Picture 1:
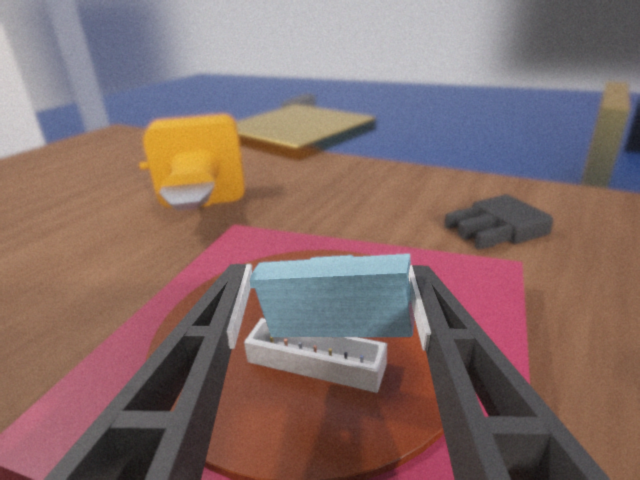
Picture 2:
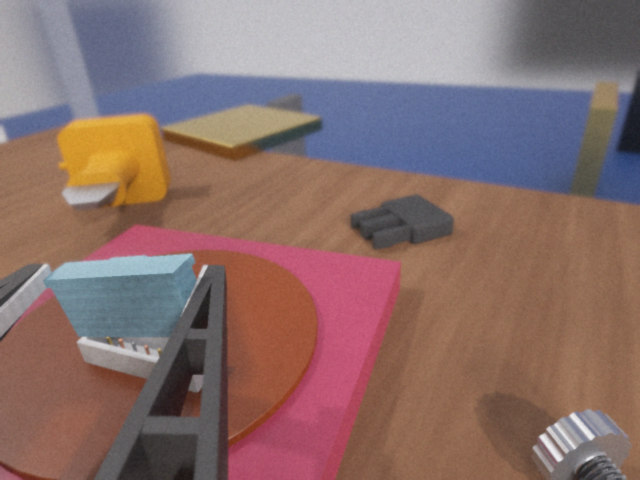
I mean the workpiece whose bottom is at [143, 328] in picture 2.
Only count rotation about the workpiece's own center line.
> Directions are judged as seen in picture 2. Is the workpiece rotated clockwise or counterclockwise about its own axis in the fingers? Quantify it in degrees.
clockwise, 14°
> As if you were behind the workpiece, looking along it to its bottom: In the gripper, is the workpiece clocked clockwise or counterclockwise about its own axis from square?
clockwise
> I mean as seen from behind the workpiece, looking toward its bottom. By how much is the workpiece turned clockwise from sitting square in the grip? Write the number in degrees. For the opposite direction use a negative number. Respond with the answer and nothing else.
14
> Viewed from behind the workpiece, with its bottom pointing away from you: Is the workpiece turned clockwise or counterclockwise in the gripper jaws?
clockwise
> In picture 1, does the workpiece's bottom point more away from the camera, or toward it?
away
